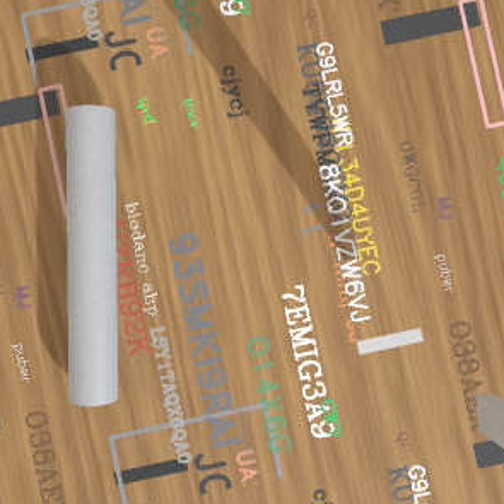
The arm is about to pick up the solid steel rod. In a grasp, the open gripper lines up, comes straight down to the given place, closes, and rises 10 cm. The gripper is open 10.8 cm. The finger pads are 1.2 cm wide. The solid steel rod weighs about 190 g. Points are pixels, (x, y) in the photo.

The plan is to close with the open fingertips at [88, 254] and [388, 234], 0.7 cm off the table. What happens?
A finger hits the solid steel rod on the way in.
